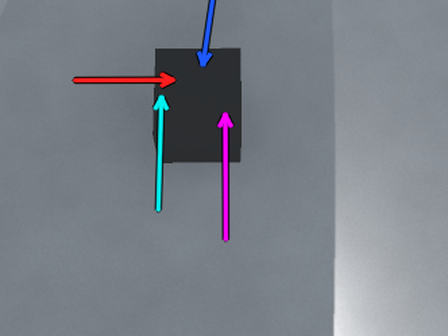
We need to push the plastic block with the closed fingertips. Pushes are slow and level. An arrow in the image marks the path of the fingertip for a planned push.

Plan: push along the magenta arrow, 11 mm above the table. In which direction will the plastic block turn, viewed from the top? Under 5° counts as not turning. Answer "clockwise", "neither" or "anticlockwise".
anticlockwise
